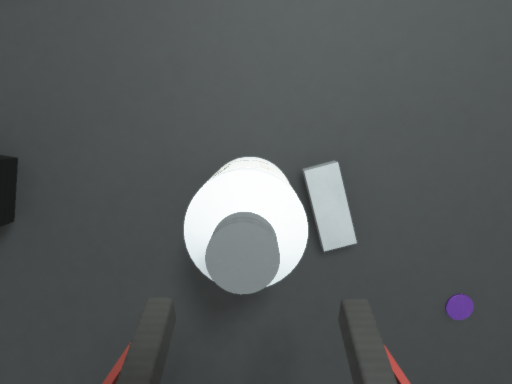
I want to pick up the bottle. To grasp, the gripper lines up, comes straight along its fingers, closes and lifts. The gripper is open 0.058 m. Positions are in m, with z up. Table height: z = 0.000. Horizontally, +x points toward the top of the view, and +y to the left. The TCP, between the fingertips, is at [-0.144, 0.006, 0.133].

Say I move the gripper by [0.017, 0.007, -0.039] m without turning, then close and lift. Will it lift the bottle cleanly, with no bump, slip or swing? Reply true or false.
true
